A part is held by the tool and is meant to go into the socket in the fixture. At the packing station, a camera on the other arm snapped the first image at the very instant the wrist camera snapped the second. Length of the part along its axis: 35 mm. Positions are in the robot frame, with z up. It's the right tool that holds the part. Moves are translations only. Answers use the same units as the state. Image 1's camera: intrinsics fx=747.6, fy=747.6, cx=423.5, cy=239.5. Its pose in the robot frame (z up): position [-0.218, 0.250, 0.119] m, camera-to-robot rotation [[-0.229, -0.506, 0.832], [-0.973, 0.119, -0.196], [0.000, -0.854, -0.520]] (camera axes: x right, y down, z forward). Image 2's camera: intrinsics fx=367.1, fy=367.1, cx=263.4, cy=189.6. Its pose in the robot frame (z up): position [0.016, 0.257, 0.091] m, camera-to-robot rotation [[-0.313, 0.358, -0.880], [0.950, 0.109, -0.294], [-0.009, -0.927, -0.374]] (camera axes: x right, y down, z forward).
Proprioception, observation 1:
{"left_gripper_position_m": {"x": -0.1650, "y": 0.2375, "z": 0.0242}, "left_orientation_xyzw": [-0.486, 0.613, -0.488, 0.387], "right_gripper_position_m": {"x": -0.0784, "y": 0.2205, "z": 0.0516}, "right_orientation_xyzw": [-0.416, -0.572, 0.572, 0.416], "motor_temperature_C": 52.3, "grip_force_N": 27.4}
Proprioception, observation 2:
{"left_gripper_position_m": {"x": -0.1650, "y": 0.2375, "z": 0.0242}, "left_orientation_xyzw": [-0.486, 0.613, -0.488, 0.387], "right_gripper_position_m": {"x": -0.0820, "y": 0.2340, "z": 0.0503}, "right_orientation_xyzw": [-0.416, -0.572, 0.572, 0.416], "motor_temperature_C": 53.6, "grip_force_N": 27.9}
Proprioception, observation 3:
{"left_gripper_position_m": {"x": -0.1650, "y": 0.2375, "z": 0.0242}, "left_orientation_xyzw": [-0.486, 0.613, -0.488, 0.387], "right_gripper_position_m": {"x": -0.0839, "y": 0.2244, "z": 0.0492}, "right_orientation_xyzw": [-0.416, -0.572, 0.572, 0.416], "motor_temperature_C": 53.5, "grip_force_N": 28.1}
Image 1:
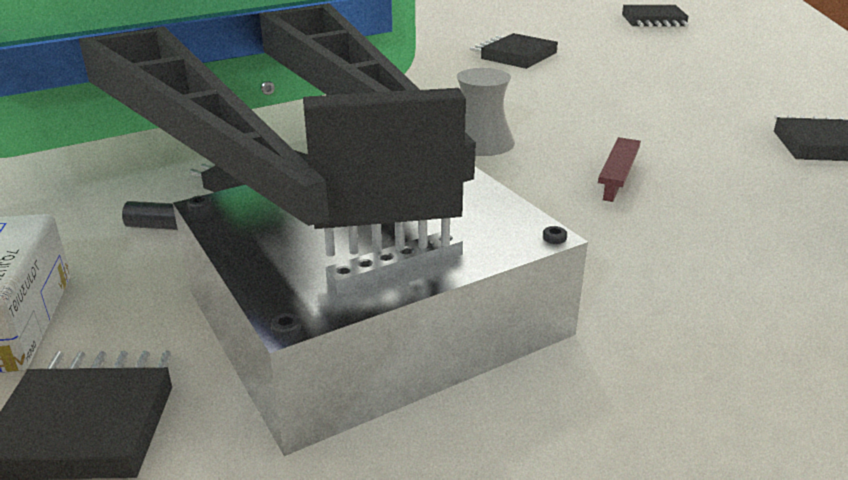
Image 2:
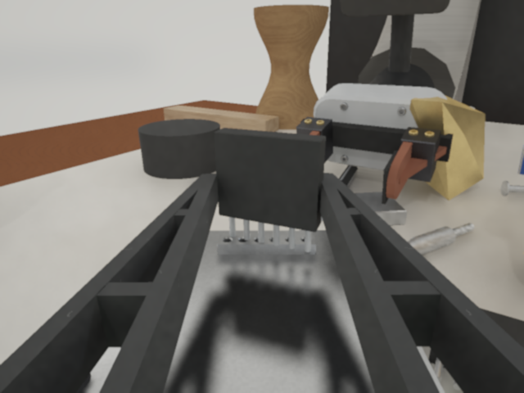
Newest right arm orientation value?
[-0.416, -0.572, 0.572, 0.416]
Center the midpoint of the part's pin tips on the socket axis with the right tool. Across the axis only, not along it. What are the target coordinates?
{"x": -0.0858, "y": 0.2231, "z": 0.0492}
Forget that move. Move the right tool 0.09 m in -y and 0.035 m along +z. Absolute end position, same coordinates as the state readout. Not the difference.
{"x": -0.0839, "y": 0.1344, "z": 0.0842}
